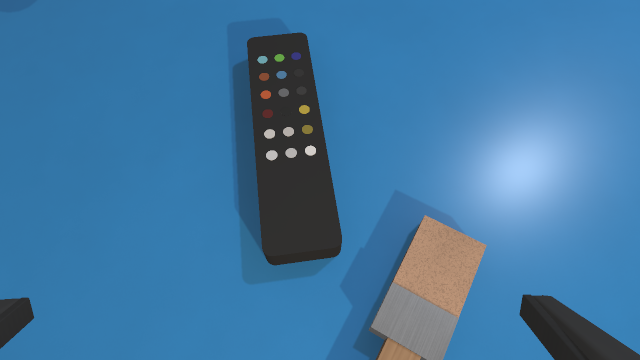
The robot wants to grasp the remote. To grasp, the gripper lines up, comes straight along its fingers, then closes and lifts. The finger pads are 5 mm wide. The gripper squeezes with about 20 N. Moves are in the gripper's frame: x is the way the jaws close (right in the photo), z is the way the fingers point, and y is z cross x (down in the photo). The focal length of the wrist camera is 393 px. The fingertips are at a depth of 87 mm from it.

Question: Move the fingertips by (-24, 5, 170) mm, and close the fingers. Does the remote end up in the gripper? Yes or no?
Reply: Yes
